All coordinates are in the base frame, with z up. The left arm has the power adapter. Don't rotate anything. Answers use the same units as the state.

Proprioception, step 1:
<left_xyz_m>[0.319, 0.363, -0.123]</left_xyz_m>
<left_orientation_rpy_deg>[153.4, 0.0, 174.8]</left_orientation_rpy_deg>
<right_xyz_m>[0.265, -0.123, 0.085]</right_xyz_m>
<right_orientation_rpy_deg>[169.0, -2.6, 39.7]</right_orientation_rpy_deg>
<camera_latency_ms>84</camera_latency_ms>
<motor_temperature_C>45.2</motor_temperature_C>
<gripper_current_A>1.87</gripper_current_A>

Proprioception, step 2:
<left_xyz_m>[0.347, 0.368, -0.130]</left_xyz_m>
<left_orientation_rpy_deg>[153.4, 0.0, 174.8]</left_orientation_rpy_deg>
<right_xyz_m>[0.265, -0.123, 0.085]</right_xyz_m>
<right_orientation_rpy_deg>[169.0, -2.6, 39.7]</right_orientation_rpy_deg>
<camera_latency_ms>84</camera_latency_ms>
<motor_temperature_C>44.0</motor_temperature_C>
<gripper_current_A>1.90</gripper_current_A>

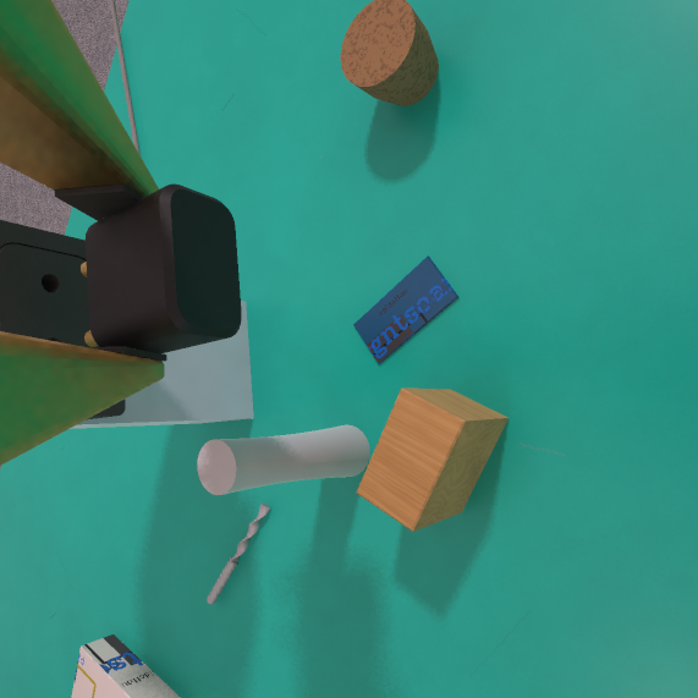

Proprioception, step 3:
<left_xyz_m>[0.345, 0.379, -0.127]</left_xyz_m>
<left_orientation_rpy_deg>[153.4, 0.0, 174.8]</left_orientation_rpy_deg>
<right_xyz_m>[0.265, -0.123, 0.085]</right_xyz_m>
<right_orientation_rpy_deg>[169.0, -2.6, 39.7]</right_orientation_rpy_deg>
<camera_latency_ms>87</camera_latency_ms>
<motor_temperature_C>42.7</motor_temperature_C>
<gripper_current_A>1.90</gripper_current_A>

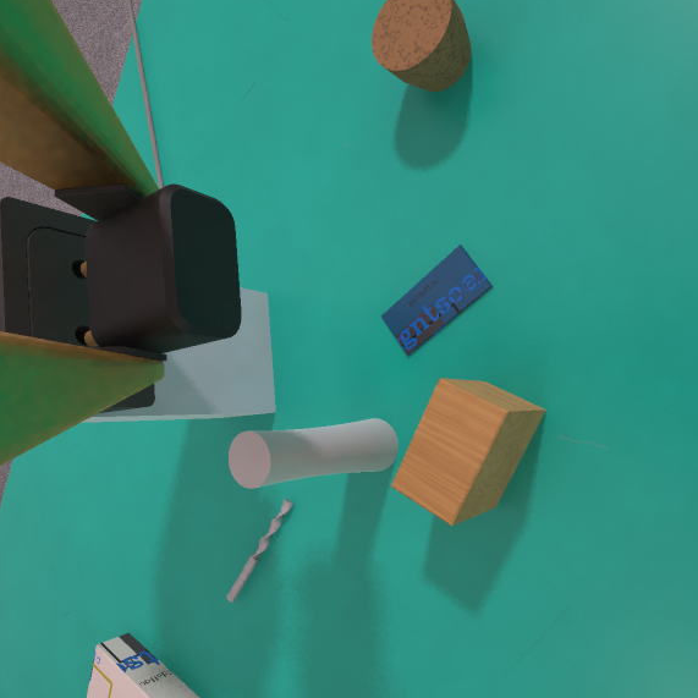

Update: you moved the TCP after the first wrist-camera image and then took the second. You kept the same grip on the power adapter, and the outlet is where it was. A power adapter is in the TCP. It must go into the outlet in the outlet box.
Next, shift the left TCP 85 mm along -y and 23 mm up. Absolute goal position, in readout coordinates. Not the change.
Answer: [0.345, 0.294, -0.104]
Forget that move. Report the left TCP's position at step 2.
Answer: [0.347, 0.368, -0.130]
